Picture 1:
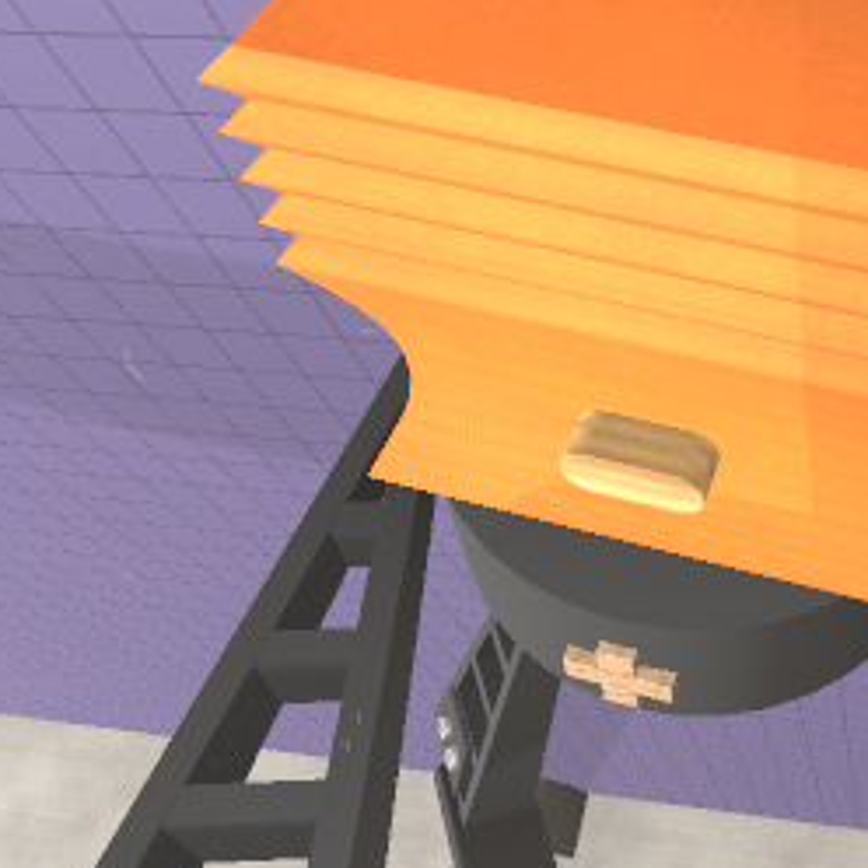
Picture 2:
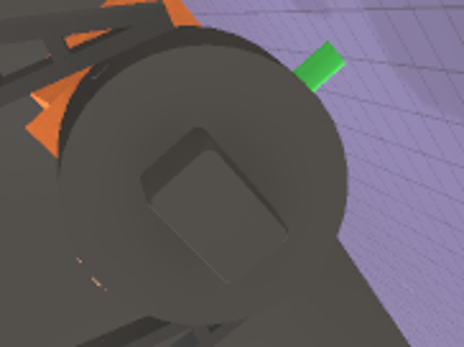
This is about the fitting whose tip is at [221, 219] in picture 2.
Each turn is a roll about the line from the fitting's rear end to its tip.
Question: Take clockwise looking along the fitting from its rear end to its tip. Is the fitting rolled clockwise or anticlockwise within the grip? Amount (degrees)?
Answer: 18° clockwise
